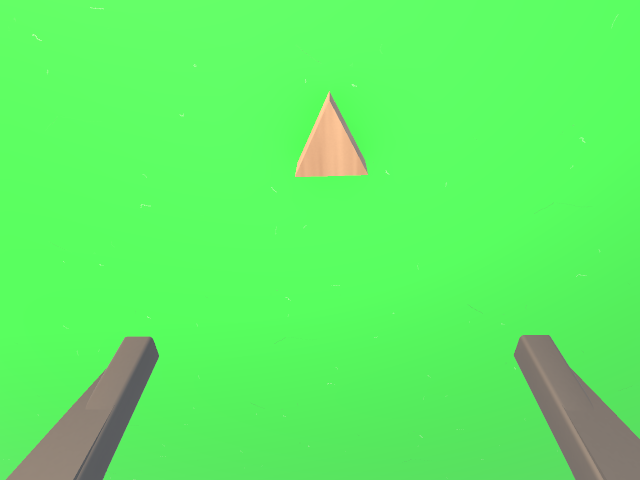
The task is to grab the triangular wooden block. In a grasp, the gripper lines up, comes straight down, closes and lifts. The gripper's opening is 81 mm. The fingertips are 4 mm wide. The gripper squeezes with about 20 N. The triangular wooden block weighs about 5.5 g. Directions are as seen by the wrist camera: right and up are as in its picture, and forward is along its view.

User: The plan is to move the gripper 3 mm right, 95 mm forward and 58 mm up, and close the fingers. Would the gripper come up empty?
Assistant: No

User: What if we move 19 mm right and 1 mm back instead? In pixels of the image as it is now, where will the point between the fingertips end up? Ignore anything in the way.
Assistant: [420, 346]

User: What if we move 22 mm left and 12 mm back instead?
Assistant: [224, 362]
